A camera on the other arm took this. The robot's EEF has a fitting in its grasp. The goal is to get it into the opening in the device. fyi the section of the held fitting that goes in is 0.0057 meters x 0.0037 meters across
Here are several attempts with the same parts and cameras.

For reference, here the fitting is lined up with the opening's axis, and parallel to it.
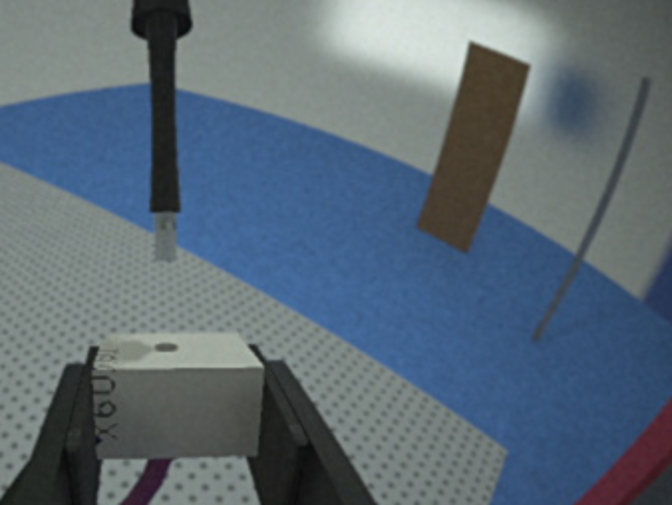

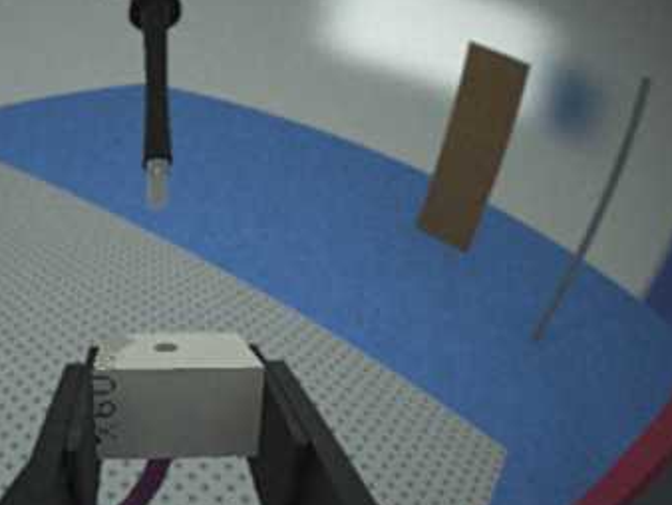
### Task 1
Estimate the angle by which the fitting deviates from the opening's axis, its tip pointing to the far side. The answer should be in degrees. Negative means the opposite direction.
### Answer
-10

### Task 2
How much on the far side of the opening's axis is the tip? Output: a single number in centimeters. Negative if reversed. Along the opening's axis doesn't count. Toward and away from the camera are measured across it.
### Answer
+0.65
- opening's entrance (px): (165, 347)

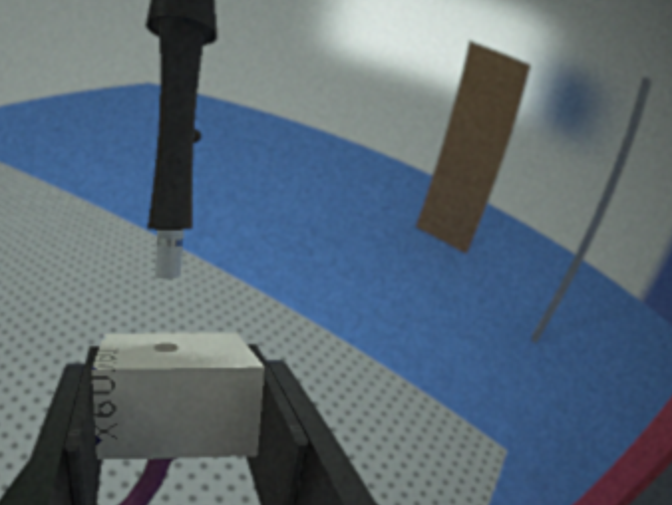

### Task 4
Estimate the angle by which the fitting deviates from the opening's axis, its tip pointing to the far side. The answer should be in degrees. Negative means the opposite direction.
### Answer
+3

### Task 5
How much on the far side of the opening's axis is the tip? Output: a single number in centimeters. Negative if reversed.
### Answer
-0.16
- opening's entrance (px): (165, 347)

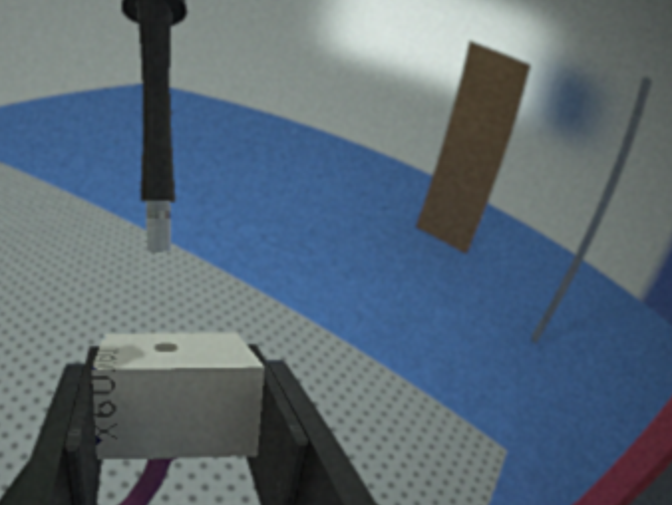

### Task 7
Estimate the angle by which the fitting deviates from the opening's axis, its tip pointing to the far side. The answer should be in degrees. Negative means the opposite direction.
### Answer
0

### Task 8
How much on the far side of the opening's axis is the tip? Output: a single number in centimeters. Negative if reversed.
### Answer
-0.33
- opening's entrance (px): (165, 347)

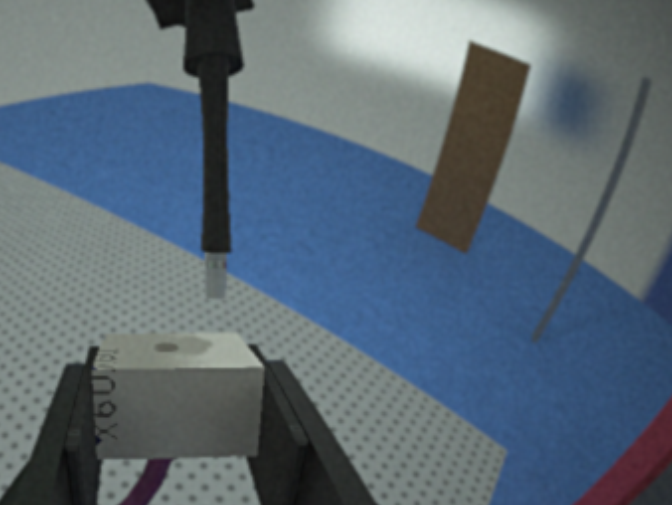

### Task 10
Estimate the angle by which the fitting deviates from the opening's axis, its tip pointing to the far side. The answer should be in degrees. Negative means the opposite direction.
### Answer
0

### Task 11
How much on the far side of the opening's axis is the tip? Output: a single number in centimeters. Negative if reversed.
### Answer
+0.38
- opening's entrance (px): (165, 347)

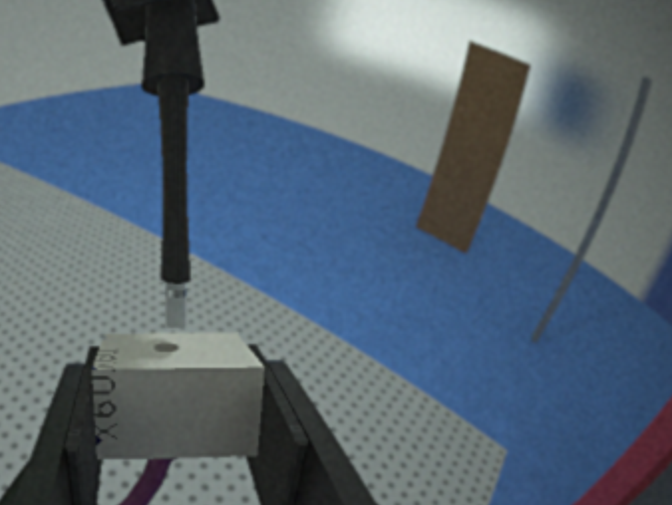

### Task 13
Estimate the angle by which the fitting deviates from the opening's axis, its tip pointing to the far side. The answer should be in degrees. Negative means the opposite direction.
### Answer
0

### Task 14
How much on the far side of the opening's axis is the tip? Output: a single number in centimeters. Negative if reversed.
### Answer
+0.06
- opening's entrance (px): (165, 347)

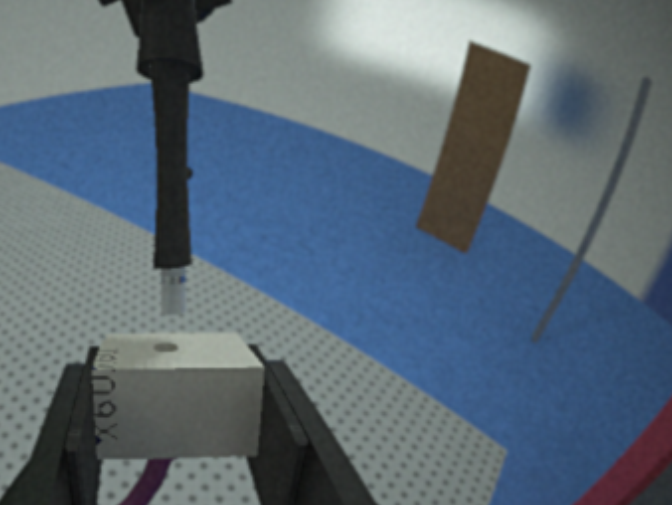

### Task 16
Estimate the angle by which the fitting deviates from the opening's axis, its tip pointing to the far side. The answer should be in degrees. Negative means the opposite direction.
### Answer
0

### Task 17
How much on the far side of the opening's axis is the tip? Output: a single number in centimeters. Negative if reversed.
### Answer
-0.03
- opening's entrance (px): (165, 347)

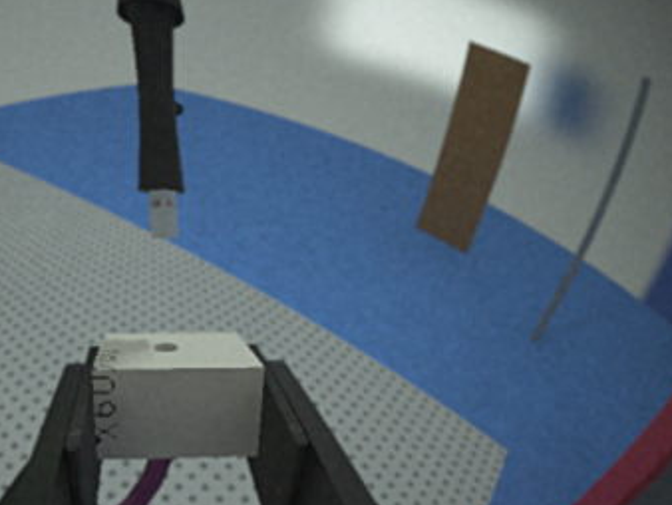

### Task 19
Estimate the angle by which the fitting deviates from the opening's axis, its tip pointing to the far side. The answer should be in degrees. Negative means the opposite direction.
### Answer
-2

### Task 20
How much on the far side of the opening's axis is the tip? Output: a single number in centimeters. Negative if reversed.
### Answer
+0.16
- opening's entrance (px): (165, 347)
